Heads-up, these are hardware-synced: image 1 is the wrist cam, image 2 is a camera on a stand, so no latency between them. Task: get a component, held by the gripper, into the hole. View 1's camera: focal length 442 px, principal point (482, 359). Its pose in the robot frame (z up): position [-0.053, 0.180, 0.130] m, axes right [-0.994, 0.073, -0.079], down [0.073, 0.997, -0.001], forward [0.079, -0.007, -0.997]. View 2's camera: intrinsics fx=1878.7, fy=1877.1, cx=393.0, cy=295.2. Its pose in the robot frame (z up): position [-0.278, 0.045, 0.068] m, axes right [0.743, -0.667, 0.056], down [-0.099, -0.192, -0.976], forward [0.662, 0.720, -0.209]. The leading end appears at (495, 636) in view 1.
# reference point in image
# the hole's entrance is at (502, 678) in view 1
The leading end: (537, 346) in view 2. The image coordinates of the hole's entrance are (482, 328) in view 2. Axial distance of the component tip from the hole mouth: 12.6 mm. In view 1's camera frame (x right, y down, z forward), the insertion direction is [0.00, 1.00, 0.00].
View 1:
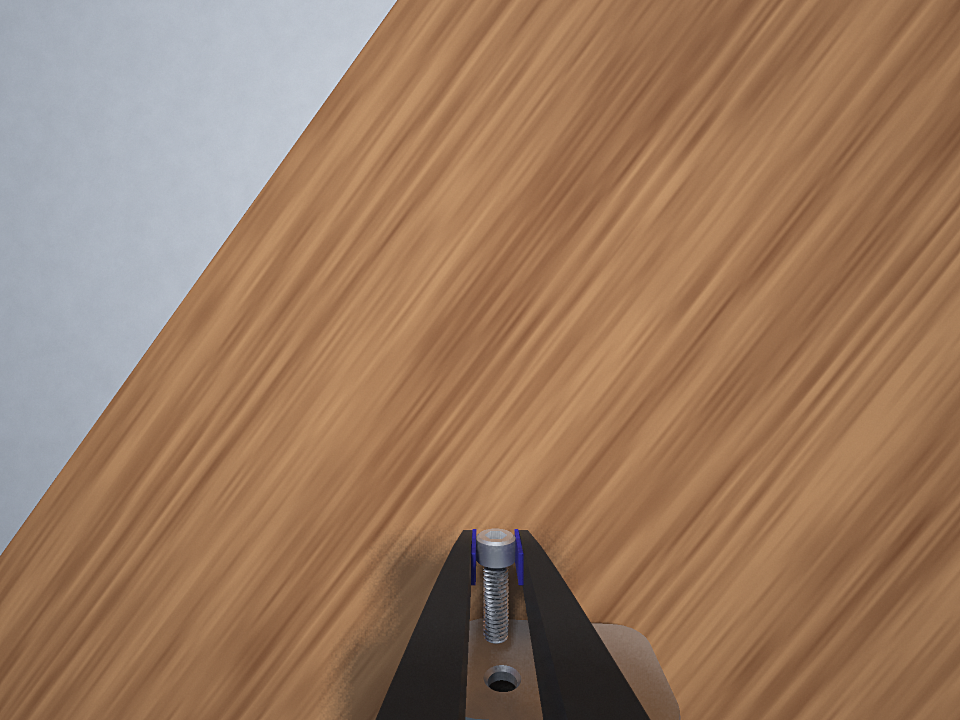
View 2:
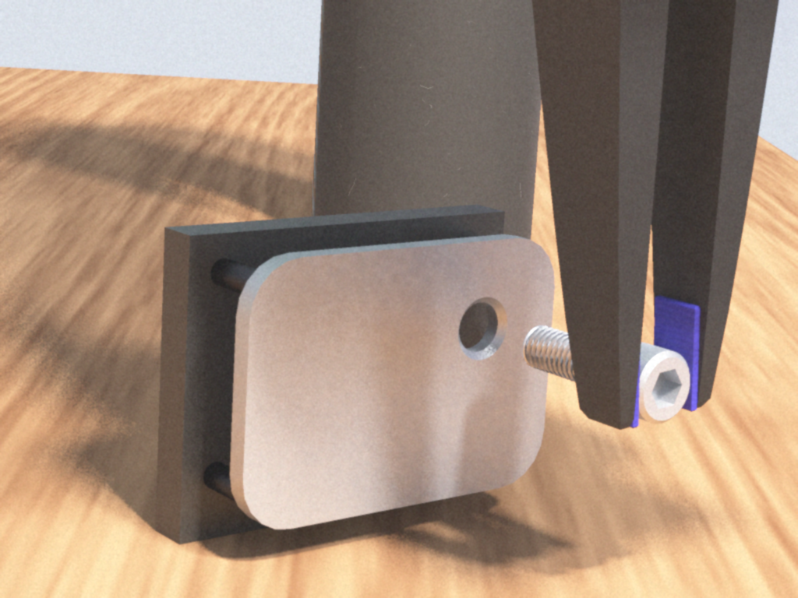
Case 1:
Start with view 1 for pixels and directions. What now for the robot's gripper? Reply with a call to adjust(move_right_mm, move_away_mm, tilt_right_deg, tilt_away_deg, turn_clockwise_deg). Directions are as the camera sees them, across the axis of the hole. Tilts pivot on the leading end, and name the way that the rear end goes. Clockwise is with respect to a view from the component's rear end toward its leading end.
adjust(2.1, -0.8, 0, 0, 0)
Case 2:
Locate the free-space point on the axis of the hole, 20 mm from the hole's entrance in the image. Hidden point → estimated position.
(502, 614)
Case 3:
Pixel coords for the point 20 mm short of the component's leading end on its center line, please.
(495, 572)
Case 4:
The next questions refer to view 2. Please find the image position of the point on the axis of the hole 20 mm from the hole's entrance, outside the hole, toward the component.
(557, 353)
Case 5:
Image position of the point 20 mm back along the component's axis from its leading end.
(616, 372)
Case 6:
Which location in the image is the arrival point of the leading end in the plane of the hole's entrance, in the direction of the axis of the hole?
(491, 331)
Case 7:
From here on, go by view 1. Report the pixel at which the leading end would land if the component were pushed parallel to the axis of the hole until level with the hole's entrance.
(495, 676)
